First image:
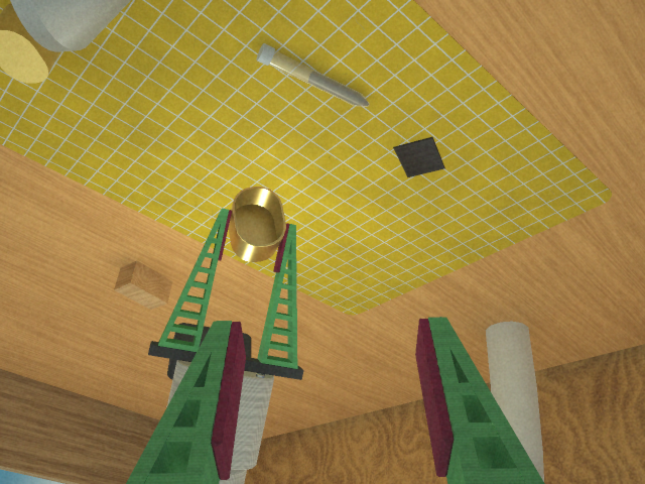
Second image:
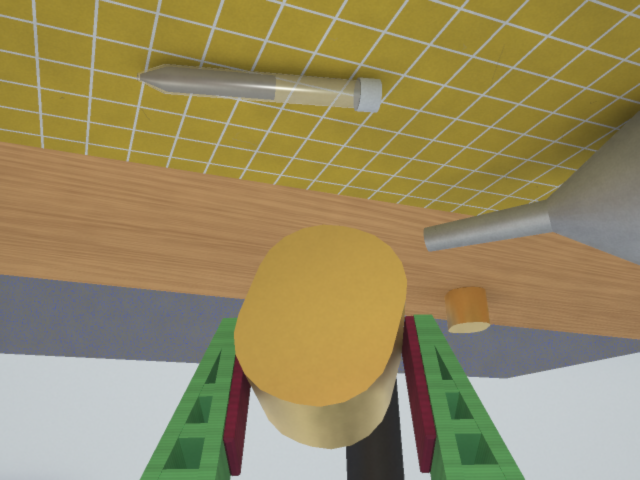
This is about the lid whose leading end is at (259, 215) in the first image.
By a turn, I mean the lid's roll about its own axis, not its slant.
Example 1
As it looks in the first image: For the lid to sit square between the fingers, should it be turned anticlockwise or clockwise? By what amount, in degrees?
clockwise, 18°
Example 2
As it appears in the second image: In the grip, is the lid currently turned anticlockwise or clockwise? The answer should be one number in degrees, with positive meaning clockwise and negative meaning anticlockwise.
18
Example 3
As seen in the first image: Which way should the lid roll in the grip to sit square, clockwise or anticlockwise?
clockwise
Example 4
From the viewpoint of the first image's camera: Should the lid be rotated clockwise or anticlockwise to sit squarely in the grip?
clockwise
